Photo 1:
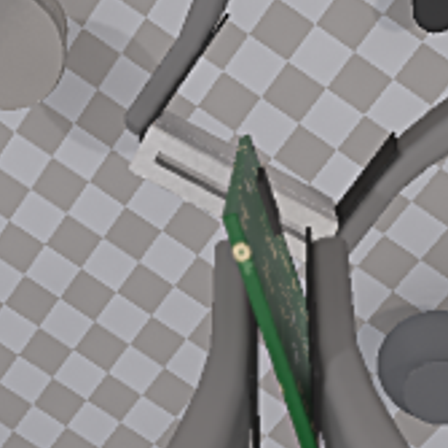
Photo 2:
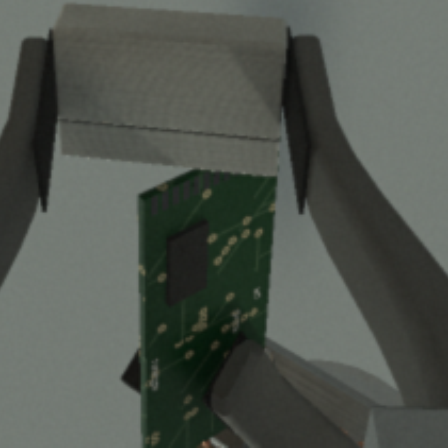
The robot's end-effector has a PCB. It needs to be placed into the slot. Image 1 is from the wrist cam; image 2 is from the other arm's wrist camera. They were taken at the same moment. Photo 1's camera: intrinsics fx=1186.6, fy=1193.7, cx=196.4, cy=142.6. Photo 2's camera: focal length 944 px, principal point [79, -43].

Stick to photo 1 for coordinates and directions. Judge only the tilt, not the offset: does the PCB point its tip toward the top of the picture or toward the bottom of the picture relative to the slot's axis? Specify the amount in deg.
Down, 0.5 degrees

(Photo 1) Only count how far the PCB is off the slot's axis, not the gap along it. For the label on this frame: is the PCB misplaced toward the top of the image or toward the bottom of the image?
Bottom

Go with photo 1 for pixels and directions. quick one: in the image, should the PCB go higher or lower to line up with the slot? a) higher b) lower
a

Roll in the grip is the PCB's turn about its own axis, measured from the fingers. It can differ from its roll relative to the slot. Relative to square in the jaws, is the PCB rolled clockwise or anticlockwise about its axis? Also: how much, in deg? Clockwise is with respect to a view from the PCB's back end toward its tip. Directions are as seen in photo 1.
Anticlockwise, 17.0 degrees

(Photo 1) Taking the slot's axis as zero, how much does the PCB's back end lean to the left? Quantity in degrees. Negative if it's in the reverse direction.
-0.3

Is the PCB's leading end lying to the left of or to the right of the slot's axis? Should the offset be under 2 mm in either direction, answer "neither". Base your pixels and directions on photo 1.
Right

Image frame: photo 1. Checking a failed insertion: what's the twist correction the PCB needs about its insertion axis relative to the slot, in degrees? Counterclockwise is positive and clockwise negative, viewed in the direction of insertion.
43.3°

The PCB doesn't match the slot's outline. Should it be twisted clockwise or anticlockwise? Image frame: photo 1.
anticlockwise
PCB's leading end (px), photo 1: [272, 217]
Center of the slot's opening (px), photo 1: [233, 197]
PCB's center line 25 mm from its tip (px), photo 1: [272, 251]
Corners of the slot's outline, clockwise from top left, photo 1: [158, 151], [313, 233], [307, 244], [153, 162]
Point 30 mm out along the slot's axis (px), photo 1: [224, 238]
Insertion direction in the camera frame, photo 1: [0.07, -0.13, 0.99]
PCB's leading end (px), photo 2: [211, 163]
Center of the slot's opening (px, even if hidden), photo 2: [168, 150]
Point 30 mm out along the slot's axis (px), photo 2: [168, 286]
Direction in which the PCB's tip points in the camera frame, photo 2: [-0.04, -0.89, -0.46]
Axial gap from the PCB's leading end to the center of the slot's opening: 1.3 mm
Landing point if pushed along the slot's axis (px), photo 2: [211, 156]
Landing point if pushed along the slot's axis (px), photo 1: [272, 215]
